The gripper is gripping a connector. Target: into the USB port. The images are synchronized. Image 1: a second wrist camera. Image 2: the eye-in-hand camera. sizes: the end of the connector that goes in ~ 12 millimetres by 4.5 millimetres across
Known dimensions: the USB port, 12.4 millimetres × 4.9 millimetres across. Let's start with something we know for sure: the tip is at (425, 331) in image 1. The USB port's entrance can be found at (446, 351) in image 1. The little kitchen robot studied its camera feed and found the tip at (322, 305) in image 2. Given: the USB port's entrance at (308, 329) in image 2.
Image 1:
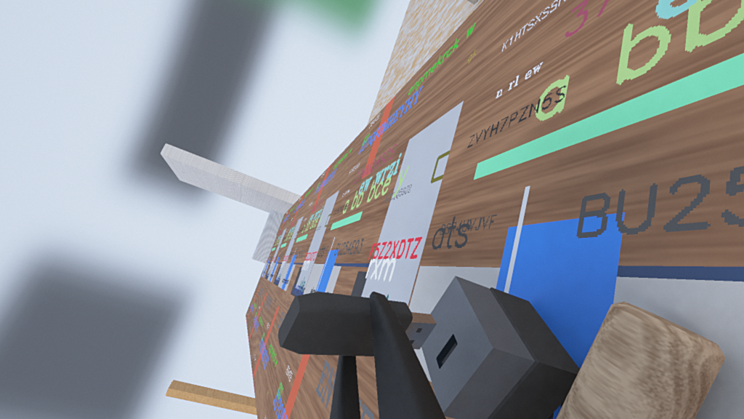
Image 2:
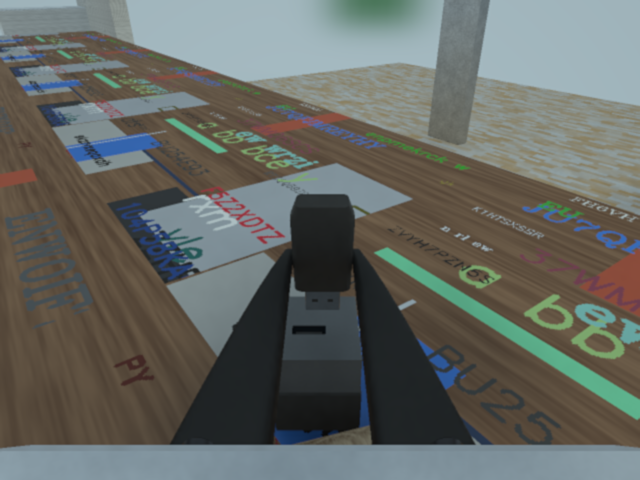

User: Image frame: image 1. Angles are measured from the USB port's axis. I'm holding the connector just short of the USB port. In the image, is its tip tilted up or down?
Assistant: Up

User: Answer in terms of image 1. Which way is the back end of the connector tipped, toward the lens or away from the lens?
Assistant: Toward the lens

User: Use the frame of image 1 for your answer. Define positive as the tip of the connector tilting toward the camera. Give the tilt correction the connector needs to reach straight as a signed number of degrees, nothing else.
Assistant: 12

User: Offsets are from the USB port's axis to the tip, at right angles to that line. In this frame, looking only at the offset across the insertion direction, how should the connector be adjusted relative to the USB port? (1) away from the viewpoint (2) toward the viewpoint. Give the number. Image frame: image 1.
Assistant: 1

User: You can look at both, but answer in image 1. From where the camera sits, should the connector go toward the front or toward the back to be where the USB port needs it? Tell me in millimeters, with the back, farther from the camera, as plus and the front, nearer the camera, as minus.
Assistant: +3 mm
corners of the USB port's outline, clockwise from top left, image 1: (453, 333), (457, 344), (439, 369), (435, 358)
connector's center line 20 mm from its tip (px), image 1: (375, 328)
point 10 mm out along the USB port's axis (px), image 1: (421, 343)
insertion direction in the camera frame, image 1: [0.89, 0.36, 0.26]
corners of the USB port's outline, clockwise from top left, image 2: (292, 325), (325, 325), (325, 334), (291, 334)
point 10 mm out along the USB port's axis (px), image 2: (308, 308)
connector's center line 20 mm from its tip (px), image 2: (322, 268)
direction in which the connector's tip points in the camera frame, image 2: [0.00, 0.69, 0.73]
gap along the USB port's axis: 11 mm
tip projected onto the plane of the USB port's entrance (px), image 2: (322, 329)
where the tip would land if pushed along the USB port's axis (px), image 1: (453, 340)
